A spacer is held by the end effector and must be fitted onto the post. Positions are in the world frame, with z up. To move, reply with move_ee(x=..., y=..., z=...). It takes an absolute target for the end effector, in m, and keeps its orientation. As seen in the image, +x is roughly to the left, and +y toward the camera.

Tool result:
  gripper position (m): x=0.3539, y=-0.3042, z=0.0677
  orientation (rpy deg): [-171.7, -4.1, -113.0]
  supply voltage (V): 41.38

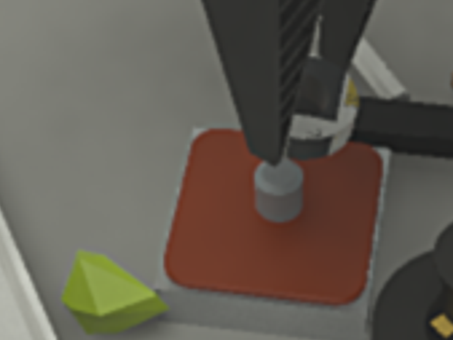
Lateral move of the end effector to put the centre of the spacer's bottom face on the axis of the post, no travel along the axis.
move_ee(x=0.3593, y=-0.3045, z=0.0677)
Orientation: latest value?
[-171.7, -4.1, -113.0]
